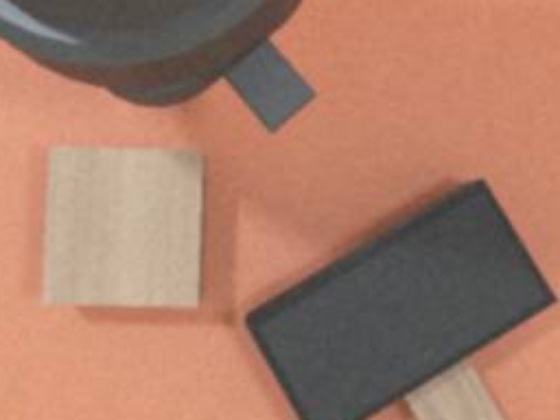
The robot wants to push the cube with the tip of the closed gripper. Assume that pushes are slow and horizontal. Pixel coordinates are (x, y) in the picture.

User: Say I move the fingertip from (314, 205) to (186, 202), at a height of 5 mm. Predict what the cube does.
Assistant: It slides, and turns counterclockwise by about 25° (seen from above).
